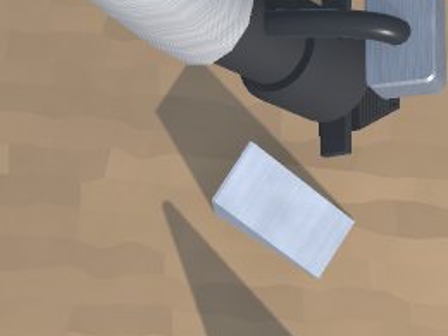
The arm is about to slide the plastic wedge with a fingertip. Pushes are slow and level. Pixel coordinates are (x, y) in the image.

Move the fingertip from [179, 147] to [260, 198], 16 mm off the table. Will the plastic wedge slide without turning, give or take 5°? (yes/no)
yes
